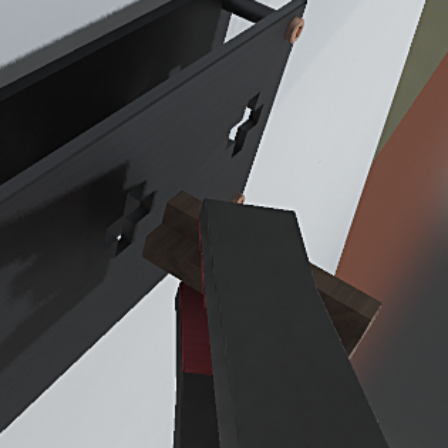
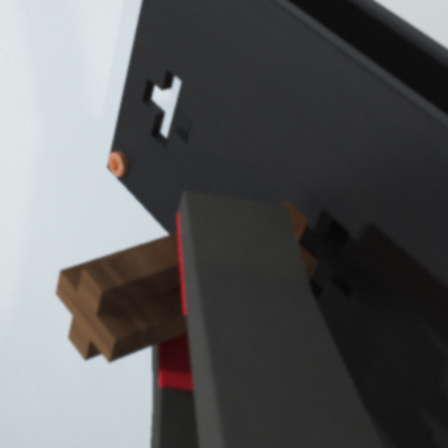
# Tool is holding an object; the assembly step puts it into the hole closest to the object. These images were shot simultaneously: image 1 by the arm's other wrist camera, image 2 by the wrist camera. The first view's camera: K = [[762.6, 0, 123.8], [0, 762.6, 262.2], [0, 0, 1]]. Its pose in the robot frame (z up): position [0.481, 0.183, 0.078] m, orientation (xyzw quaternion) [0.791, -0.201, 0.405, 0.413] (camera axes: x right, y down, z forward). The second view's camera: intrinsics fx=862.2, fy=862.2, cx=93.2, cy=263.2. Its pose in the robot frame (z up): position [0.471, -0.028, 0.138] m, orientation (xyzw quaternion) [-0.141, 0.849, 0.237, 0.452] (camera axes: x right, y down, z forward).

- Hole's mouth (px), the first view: x=129, y=220
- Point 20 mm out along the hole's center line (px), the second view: x=244, y=286
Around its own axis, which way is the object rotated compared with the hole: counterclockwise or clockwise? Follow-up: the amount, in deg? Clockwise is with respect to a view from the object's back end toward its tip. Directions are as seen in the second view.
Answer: 0°
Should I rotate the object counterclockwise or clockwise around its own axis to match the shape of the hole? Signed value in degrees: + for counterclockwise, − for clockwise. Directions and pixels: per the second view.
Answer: 0
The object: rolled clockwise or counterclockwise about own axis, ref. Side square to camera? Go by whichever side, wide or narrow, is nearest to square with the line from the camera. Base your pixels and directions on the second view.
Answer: Counterclockwise
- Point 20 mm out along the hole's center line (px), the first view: x=210, y=267
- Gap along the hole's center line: 6.3 mm
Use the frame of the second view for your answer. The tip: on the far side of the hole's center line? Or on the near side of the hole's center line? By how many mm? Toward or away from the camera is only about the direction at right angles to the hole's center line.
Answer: Far side, 1.9 mm
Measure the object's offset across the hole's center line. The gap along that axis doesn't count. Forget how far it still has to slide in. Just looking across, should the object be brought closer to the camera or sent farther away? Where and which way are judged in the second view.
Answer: closer
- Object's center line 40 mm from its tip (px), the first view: x=334, y=326
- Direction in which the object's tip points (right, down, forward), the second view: [0.83, -0.27, 0.49]
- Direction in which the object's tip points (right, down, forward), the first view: [-0.80, -0.50, 0.33]
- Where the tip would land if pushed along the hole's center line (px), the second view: x=306, y=235
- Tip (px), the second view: x=283, y=244
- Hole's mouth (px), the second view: x=322, y=256
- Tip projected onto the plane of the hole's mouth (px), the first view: x=142, y=213
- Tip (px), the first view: x=166, y=227
